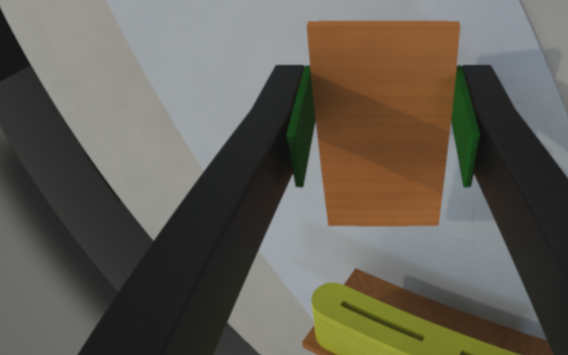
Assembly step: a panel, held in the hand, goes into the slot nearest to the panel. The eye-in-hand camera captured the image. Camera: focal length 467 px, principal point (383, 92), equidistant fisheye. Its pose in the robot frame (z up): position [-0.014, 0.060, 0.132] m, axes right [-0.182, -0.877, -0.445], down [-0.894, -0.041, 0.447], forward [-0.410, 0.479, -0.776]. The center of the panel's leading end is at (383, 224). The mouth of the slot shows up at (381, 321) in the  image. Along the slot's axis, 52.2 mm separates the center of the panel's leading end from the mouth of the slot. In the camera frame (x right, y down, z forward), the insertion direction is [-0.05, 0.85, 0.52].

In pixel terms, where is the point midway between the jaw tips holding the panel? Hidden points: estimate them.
(383, 90)
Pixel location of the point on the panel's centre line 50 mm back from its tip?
(383, 99)
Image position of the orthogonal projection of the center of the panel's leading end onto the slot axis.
(389, 238)
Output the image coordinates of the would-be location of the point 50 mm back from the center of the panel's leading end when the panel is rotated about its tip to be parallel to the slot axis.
(392, 94)
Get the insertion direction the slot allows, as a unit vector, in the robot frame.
[-0.97, 0.26, 0.00]
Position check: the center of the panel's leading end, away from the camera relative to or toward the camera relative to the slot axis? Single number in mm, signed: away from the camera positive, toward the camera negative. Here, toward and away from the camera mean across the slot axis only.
6
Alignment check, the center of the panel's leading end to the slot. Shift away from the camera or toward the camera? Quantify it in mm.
toward, 6 mm
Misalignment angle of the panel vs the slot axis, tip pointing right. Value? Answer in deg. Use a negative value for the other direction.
3
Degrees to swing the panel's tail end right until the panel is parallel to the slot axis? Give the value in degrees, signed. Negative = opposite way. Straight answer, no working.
3
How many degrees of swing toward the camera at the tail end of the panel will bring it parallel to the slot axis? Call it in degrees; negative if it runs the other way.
-3
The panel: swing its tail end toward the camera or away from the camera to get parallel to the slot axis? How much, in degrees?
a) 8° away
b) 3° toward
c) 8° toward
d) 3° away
d
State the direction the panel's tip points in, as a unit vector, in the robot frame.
[-0.97, 0.23, -0.07]
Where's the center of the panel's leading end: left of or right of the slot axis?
left
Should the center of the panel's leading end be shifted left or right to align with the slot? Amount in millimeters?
right, 2 mm
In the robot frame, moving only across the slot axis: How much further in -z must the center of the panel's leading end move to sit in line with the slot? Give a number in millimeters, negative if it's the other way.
-5
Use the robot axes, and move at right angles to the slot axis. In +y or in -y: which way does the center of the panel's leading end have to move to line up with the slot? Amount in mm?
-y, 4 mm
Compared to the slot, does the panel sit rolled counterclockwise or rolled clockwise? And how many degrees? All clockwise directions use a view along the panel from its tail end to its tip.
counterclockwise, 27°
